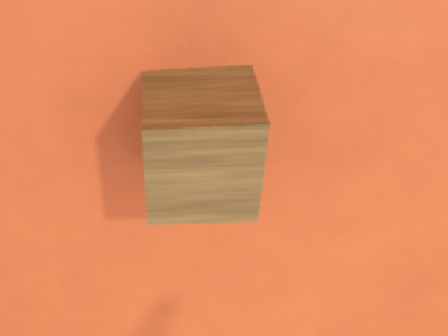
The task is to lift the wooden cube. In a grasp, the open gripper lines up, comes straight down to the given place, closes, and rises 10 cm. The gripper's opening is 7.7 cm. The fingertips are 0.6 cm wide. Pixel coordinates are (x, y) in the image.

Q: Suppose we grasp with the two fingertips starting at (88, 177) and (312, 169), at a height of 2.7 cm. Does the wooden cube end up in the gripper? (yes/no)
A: yes
